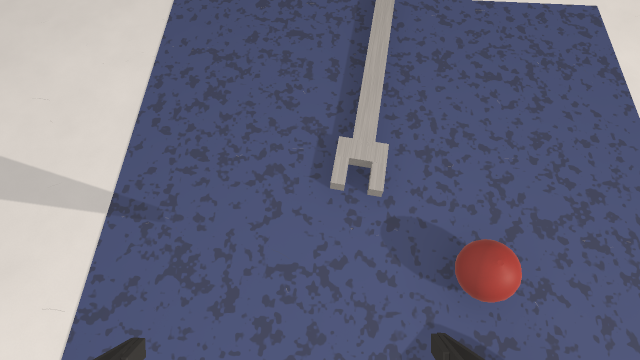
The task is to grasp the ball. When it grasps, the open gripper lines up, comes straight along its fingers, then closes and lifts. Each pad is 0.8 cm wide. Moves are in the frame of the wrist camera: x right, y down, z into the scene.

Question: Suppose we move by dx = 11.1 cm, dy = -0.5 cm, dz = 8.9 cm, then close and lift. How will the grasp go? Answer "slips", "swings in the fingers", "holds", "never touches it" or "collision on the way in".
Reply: holds

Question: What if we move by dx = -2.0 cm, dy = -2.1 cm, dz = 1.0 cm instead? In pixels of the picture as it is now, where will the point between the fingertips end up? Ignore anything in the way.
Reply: (242, 282)

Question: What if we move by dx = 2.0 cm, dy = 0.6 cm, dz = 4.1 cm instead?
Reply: (336, 321)
